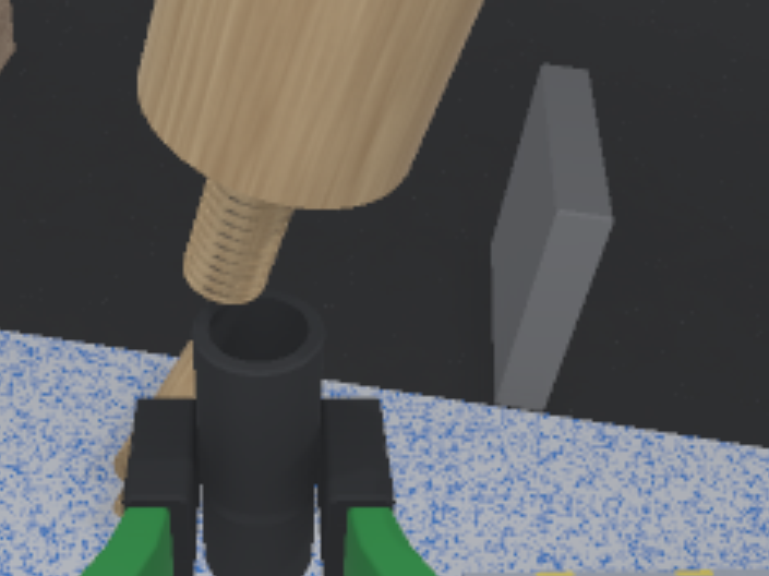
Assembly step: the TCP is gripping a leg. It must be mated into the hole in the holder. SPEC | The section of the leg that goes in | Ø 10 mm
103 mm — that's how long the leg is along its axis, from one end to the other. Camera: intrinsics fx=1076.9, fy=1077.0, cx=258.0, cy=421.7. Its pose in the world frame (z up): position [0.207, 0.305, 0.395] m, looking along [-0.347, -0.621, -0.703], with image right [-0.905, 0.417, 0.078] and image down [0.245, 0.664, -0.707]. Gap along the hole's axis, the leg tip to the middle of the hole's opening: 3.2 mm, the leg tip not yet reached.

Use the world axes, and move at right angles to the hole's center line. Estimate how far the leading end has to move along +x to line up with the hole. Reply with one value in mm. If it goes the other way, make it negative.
-1
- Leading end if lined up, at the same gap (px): (258, 306)
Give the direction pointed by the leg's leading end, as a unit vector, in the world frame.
[0.13, -0.17, -0.98]
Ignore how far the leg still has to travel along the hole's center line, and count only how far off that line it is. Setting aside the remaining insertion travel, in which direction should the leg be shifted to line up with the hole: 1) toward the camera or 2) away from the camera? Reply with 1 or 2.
1
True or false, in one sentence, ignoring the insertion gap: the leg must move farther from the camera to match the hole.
False, it must not move farther from the camera.
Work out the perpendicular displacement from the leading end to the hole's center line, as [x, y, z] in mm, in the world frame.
[-1.3, 6.8, 0.3]
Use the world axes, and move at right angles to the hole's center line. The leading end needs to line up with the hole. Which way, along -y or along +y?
+y
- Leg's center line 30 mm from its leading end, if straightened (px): (215, 20)
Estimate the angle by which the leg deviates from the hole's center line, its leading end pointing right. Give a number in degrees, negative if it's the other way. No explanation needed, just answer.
-15.2
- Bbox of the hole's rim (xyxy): [208, 297, 308, 361]
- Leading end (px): (223, 275)
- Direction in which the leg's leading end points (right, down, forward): [-0.26, 0.61, 0.75]
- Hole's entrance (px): (258, 328)
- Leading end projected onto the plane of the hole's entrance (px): (223, 297)
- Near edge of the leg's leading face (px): (222, 305)
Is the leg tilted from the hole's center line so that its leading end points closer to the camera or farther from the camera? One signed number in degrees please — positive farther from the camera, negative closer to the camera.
6.3
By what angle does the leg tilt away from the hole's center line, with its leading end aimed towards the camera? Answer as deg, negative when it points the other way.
-6.3
